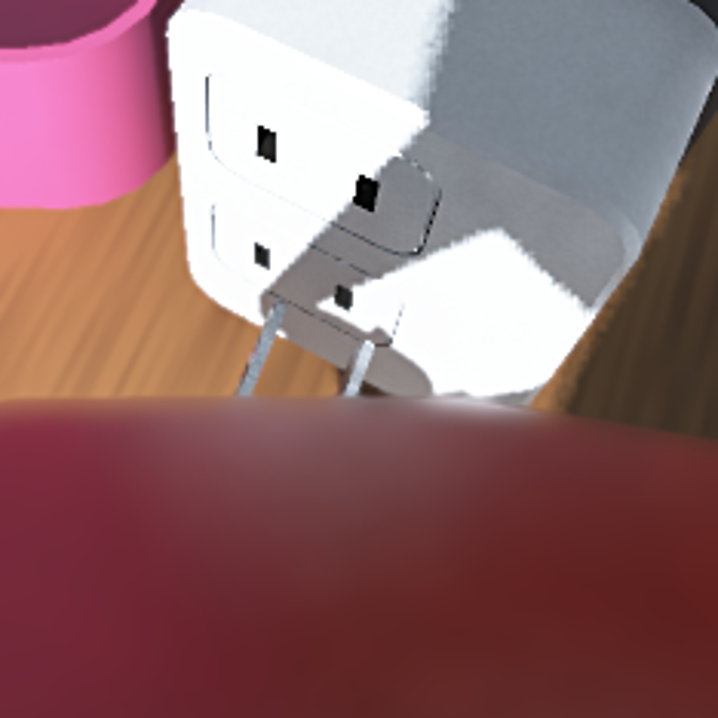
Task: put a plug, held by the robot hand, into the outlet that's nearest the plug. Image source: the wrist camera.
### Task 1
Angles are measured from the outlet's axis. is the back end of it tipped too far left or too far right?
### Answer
right

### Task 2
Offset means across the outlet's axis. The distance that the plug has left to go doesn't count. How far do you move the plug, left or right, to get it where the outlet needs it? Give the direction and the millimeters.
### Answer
5.6 mm left

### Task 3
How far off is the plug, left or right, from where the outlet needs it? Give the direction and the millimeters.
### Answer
5.6 mm right

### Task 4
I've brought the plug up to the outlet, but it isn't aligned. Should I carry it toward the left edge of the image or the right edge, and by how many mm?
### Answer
The left edge, 5.6 mm
